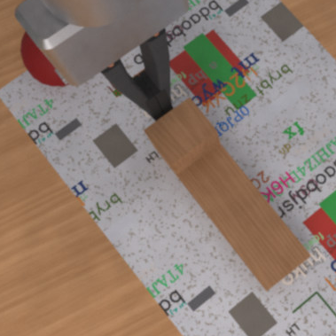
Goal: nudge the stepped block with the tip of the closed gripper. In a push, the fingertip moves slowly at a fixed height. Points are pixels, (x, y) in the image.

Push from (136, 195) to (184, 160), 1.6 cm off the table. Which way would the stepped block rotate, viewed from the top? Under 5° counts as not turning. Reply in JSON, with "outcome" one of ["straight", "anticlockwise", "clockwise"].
{"outcome": "clockwise"}
